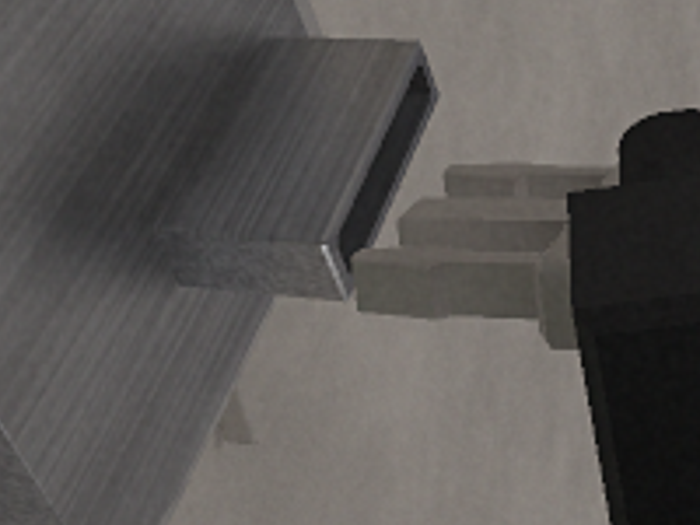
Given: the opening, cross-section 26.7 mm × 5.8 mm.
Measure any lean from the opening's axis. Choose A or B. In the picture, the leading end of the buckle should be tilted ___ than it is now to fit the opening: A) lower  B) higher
B
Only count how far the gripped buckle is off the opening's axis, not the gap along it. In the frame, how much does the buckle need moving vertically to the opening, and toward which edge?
7 mm, toward the top edge
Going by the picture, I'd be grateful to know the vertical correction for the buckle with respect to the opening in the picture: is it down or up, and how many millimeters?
Up, 7 mm
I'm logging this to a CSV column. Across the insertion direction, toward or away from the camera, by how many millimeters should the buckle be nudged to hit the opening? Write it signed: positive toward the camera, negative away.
-17
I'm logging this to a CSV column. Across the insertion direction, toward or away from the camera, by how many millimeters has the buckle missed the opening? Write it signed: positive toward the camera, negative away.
17
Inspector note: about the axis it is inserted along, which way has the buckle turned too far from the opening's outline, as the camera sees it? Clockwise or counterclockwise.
clockwise
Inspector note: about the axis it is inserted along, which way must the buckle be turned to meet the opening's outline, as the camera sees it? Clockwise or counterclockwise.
counterclockwise
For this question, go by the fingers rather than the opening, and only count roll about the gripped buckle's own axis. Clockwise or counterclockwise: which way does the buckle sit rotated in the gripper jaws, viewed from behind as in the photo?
Clockwise
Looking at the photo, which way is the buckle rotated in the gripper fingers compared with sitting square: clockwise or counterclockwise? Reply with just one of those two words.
clockwise
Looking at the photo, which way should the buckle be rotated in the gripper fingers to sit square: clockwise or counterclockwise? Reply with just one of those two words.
counterclockwise
